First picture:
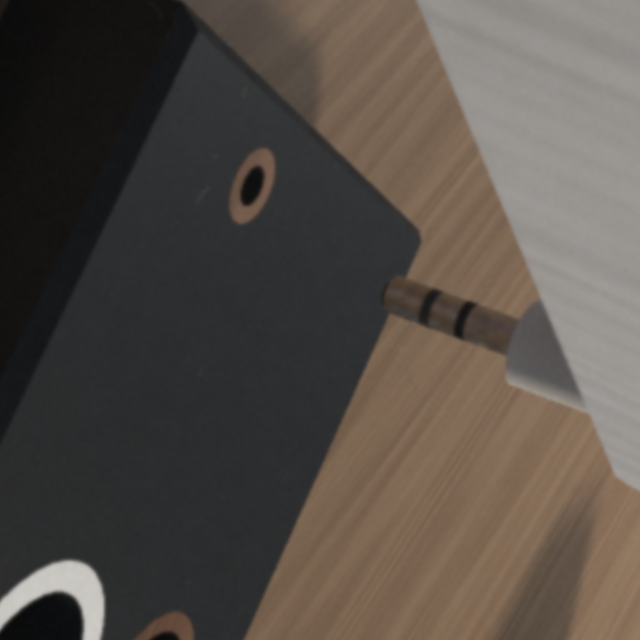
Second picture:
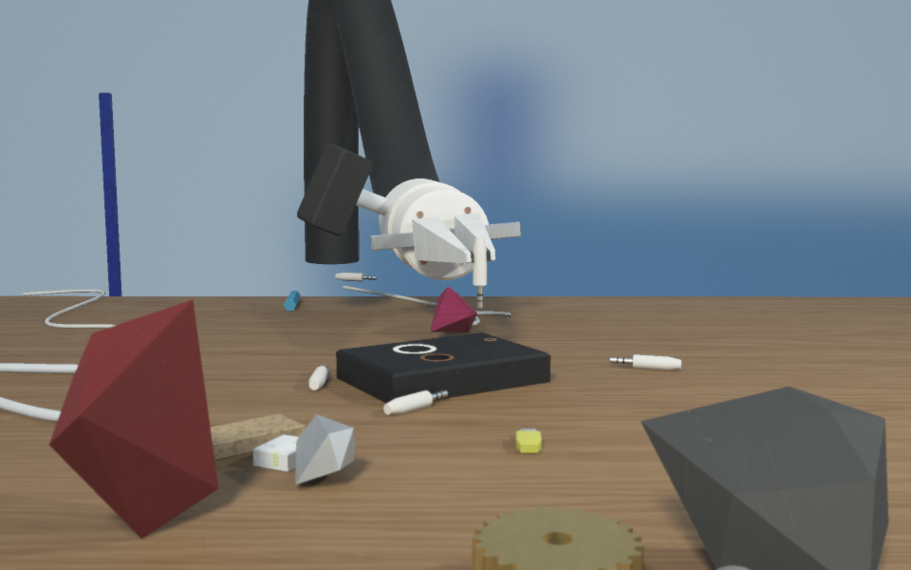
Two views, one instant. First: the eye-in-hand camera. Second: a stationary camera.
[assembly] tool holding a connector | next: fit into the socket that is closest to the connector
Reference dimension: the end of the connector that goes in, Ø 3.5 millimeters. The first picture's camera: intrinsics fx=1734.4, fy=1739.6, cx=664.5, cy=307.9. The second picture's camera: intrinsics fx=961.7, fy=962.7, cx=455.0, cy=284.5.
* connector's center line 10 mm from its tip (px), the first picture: x=486, y=327

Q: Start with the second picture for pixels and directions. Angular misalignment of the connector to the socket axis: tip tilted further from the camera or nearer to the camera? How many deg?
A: nearer, 2°

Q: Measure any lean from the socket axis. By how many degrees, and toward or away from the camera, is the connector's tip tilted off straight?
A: 2 degrees, toward the camera.
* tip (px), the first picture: x=388, y=292
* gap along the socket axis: 18 mm

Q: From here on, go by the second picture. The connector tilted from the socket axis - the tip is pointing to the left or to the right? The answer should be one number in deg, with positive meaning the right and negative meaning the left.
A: 0
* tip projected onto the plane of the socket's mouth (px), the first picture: x=215, y=225
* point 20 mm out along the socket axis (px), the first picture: x=437, y=256
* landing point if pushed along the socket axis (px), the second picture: x=479, y=339
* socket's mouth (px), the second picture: x=490, y=339
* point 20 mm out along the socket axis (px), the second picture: x=490, y=305
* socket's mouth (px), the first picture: x=252, y=185
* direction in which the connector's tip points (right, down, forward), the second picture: [0.00, 0.99, 0.11]
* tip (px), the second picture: x=479, y=308
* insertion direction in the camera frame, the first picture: [-0.91, -0.34, 0.23]
